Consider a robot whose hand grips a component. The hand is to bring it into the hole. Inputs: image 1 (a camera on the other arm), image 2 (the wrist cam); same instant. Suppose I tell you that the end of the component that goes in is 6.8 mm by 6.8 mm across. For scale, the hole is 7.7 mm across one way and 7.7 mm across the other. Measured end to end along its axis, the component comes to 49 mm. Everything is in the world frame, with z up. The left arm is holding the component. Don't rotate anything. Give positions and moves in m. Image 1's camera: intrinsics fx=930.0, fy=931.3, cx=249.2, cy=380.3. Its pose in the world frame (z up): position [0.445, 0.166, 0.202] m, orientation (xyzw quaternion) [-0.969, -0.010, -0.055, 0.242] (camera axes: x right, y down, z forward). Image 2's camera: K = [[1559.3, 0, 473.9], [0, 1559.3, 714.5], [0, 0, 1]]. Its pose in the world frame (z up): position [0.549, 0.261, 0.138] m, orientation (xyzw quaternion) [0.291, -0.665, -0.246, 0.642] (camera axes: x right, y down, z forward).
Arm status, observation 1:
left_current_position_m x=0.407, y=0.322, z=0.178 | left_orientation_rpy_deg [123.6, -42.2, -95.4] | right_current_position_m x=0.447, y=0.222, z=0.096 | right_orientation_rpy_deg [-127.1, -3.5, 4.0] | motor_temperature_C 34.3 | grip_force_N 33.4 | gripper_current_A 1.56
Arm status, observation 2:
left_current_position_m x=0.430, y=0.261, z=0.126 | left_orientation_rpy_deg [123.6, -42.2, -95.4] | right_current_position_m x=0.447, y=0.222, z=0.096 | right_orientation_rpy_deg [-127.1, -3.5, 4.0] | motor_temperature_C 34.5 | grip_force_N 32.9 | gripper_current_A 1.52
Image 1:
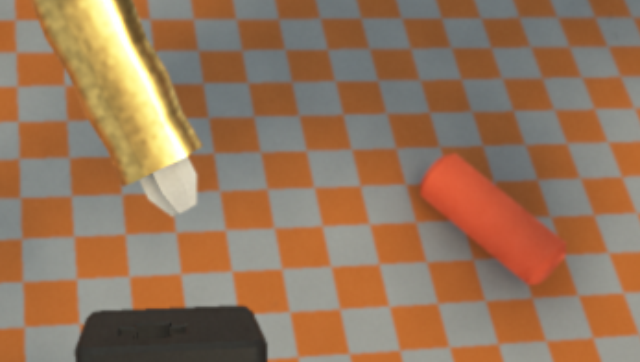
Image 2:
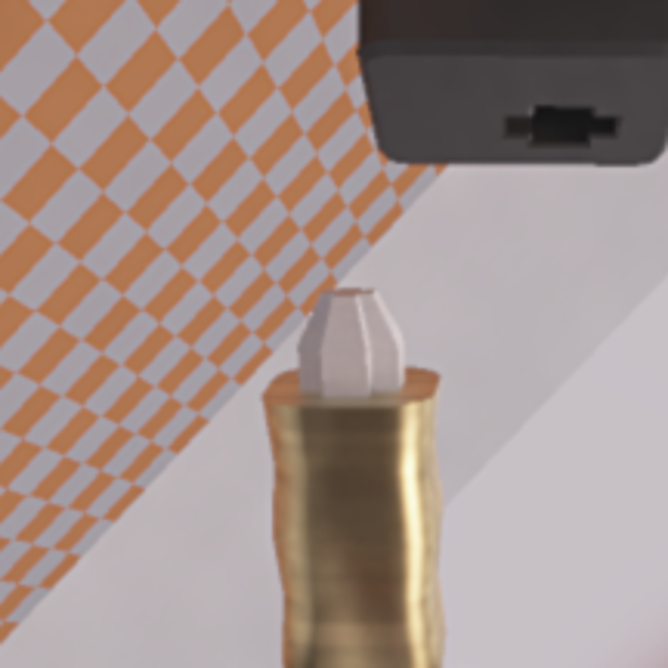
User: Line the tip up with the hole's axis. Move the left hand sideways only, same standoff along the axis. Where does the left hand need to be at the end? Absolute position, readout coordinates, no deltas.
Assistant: x=0.426, y=0.251, z=0.136
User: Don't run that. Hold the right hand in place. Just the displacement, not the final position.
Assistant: x=0.000, y=0.000, z=0.000
